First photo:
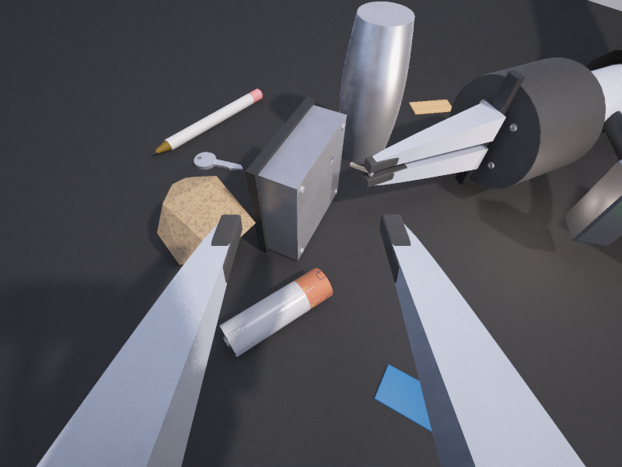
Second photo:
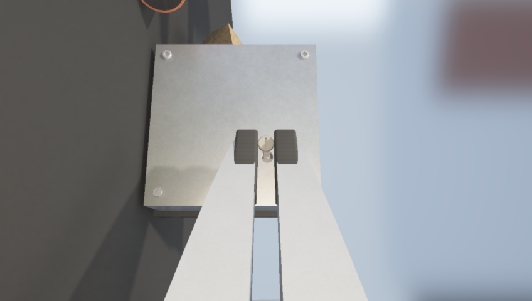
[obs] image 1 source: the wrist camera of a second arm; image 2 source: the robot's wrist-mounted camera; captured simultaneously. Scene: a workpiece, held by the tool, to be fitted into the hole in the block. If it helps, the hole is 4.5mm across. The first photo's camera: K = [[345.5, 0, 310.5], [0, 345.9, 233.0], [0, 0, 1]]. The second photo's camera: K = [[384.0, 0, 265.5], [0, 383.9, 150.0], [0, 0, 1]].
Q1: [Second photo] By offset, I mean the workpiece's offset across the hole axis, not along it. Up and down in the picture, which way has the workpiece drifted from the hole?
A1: Down

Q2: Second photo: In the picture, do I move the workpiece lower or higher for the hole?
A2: Move it higher in the picture.

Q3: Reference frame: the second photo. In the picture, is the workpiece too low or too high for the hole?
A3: It's too low in the picture.

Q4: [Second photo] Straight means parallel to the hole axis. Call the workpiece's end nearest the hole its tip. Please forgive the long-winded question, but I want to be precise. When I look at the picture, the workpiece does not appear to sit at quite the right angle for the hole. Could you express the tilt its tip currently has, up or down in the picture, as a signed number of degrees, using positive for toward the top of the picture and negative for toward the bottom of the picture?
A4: -3°

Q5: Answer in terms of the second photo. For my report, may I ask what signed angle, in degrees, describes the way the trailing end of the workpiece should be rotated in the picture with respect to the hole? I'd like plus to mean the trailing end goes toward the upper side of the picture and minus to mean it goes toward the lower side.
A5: -3°
